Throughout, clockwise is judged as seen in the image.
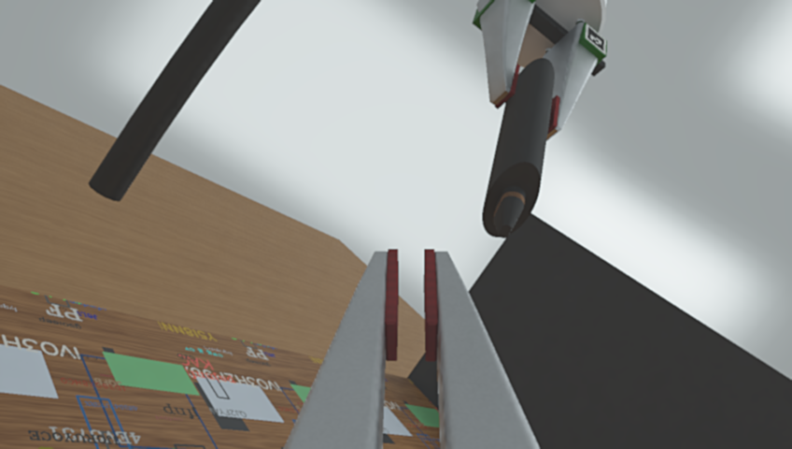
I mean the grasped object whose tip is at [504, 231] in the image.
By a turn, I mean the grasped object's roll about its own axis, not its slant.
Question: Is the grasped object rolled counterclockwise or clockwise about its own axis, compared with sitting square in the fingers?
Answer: Counterclockwise

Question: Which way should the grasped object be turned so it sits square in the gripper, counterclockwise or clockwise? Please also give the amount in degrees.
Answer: Clockwise, 22°
